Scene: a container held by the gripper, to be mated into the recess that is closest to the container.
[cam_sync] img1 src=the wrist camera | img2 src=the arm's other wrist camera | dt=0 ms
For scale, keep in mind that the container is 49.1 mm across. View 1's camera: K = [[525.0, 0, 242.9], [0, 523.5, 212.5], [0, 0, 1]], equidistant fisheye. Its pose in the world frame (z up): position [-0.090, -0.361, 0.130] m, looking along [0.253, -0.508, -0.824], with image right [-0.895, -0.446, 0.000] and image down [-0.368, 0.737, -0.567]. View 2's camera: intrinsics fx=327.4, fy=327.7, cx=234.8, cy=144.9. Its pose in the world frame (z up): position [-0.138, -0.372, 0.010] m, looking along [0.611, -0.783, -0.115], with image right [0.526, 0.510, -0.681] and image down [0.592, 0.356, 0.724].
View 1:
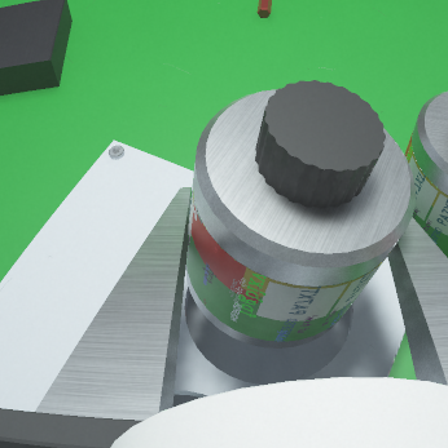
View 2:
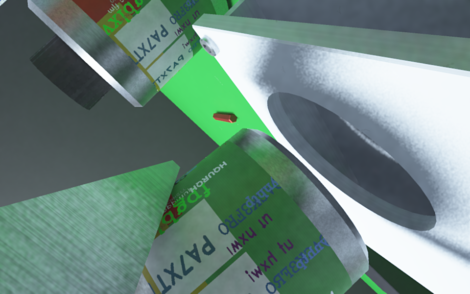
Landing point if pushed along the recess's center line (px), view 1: [268, 289]
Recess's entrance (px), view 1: [269, 303]
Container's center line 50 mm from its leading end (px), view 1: [312, 159]
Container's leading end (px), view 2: [302, 193]

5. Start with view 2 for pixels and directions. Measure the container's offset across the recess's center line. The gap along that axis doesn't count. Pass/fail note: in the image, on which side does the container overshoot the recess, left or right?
Left

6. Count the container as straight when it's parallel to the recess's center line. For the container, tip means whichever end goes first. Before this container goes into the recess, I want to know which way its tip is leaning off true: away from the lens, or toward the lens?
Away from the lens

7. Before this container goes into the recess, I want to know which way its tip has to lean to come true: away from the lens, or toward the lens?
Toward the lens
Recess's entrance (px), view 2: [339, 162]
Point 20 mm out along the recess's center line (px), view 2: [289, 218]
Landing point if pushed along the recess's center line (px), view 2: [330, 161]
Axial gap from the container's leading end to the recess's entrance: 12.2 mm
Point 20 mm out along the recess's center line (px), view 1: [272, 273]
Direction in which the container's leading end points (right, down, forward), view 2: [0.77, -0.62, 0.15]
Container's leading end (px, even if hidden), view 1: [270, 270]
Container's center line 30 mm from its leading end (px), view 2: [218, 266]

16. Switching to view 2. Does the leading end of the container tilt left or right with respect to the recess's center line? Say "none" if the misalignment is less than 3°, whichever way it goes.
Right

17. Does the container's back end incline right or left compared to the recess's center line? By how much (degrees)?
Left, 7°

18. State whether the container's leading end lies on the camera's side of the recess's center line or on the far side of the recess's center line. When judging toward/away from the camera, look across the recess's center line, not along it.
Far side

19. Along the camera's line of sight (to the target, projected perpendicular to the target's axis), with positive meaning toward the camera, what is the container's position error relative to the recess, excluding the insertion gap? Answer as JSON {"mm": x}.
{"mm": -4.5}

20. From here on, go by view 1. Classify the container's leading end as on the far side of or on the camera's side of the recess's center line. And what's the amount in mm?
Far side, 4.9 mm

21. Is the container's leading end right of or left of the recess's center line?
Left

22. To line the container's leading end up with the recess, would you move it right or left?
Right
